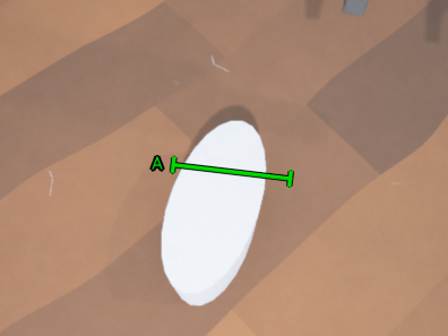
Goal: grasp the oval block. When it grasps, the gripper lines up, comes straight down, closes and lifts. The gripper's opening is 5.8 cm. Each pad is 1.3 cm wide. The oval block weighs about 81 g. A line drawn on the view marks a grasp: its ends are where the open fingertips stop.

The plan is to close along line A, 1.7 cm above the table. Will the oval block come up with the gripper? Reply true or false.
true
